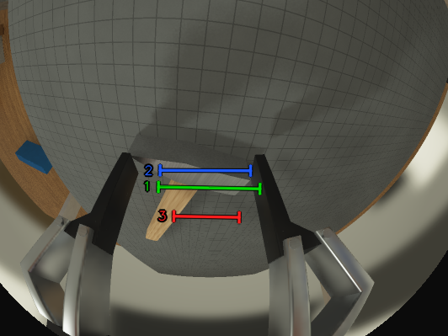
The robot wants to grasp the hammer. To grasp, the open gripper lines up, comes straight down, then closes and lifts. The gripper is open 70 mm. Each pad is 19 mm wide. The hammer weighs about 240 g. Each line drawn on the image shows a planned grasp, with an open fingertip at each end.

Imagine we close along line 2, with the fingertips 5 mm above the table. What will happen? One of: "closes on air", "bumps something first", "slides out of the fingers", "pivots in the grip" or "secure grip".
secure grip
